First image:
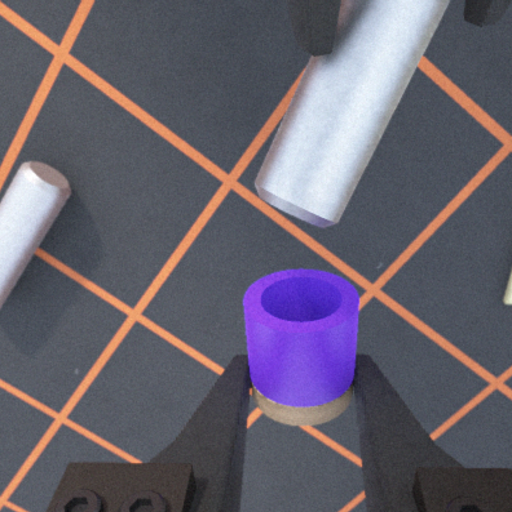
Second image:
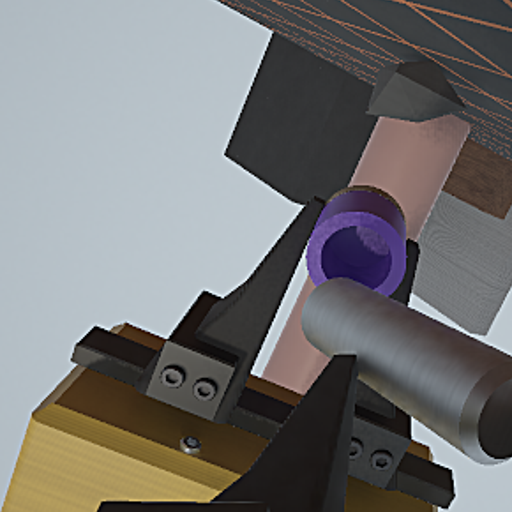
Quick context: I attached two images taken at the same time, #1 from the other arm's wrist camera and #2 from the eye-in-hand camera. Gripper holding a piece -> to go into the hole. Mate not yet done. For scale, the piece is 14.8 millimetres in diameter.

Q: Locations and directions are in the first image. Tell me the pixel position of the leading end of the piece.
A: (291, 212)
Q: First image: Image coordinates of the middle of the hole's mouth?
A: (301, 298)
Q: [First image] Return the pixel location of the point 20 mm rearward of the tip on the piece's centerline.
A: (349, 90)
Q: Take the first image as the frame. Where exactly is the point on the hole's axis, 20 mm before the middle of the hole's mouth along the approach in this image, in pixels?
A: (300, 199)
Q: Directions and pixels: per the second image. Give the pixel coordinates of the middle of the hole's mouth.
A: (356, 260)
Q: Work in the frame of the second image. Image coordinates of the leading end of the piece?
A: (332, 312)
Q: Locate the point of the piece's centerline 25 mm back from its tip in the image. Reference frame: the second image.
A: (402, 353)
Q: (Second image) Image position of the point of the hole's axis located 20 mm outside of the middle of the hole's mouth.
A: (349, 295)
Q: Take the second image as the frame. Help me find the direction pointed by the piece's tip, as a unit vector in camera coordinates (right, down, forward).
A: [-0.52, -0.25, 0.82]
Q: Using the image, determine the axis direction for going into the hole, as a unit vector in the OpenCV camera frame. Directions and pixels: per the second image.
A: [0.02, -0.39, 0.92]
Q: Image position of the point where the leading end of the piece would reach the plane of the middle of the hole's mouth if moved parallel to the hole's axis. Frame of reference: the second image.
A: (341, 276)
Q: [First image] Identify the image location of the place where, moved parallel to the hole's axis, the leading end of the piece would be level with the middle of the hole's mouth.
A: (293, 312)
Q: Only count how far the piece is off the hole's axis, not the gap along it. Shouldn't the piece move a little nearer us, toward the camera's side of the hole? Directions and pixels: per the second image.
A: Yes
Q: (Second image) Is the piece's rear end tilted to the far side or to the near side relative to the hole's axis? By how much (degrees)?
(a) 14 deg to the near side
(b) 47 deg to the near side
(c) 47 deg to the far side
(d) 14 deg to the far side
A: a
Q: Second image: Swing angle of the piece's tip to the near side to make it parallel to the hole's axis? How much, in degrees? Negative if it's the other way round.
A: 14
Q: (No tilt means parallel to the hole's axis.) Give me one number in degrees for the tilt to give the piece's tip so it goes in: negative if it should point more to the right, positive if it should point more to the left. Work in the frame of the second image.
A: -30°
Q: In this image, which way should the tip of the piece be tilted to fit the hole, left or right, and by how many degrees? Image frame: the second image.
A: Right, 30 degrees
